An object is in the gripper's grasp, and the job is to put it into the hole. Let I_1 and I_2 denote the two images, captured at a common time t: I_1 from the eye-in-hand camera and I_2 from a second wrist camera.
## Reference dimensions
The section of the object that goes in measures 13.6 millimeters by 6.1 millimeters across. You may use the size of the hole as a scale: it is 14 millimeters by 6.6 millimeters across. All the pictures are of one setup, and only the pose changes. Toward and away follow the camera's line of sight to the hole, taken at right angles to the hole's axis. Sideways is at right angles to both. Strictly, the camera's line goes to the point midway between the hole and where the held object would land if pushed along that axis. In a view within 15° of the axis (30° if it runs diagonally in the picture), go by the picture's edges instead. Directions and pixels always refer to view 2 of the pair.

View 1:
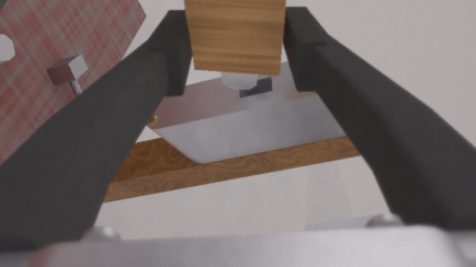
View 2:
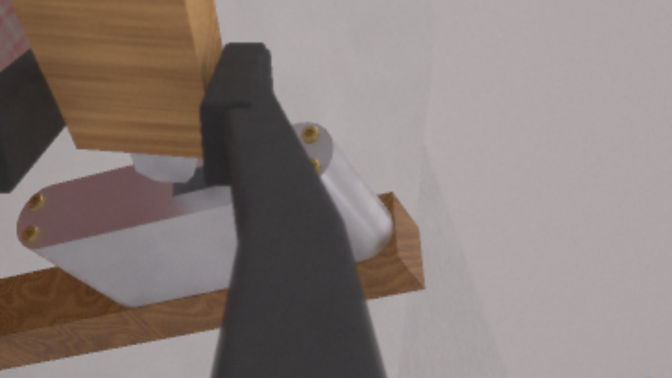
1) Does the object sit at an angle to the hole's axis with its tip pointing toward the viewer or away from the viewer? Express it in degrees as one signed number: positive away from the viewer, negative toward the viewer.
+13.8

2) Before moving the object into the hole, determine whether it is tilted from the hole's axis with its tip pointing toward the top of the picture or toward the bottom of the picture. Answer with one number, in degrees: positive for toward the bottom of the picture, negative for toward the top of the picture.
+16.4

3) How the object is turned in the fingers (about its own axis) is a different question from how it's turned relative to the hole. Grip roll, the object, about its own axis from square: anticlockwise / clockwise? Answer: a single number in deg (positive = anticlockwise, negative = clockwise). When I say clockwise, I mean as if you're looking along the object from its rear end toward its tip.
-7.3

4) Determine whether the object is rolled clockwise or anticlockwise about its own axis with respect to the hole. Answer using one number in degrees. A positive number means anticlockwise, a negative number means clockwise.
-7.3

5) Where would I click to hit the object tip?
(171, 176)

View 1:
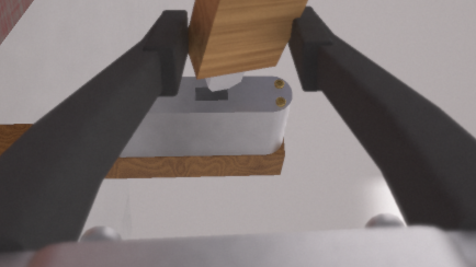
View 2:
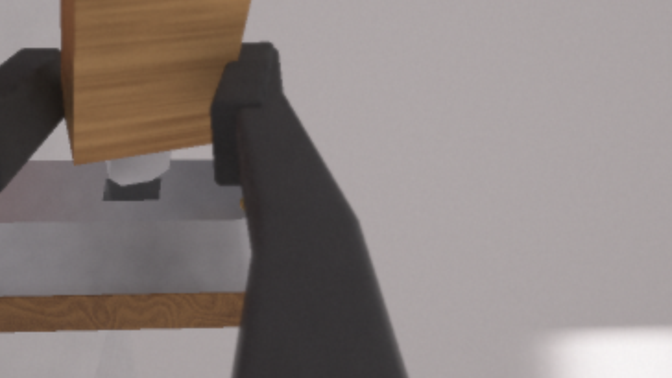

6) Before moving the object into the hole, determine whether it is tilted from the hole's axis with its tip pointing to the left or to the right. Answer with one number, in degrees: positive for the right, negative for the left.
-10.4

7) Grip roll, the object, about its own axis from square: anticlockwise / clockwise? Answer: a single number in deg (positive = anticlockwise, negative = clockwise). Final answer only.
+17.4

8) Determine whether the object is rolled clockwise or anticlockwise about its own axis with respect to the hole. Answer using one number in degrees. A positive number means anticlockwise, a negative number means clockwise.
+17.3

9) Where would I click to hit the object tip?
(135, 177)

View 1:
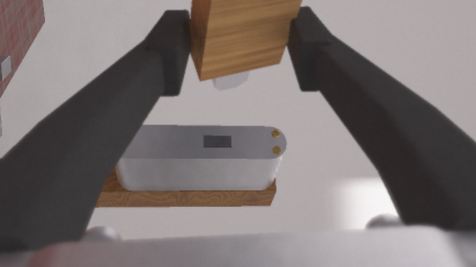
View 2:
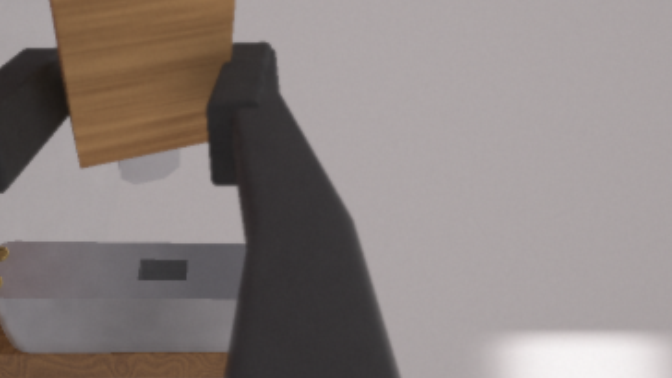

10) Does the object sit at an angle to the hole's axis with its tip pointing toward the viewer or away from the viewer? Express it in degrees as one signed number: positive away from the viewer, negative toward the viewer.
+0.6

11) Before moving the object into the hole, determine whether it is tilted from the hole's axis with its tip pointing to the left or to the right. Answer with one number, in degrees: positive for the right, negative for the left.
-2.3

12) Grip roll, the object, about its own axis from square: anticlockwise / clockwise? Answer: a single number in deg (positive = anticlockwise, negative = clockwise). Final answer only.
+17.5

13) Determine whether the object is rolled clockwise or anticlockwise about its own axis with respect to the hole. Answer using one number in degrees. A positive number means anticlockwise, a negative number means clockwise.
+17.5

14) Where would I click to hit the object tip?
(148, 175)
